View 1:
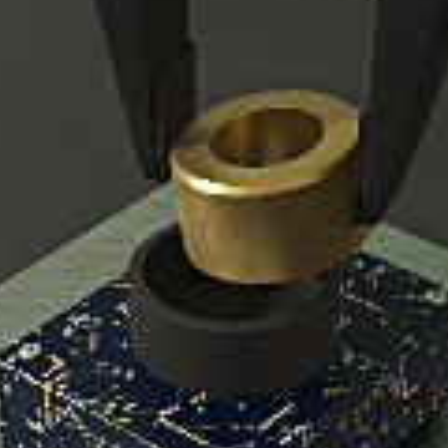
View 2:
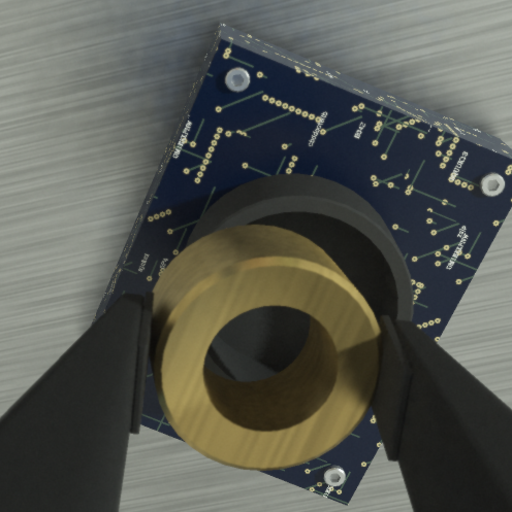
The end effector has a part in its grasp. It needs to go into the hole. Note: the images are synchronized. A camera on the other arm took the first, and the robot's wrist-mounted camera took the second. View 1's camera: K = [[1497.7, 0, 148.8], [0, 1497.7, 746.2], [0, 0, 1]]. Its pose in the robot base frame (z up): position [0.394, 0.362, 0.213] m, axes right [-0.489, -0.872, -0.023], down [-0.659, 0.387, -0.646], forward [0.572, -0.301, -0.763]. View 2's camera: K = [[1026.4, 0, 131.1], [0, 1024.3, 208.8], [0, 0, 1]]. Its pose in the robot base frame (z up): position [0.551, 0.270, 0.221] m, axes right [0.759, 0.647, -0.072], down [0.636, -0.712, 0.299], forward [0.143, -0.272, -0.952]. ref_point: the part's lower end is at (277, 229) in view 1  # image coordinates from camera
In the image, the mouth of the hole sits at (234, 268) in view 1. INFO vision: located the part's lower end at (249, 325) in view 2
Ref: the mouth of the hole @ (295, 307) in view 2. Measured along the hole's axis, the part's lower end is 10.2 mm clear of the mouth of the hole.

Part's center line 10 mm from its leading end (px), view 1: (271, 178)
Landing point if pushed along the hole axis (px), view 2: (247, 301)
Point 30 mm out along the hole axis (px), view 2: (311, 387)
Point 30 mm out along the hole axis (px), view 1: (237, 116)

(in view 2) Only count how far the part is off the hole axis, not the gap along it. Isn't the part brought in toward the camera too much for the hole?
Yes

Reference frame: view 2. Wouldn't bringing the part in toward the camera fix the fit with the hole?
No

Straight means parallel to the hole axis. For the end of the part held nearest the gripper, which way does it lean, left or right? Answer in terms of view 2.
right

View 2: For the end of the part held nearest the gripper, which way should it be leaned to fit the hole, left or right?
left
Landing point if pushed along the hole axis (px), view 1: (275, 278)
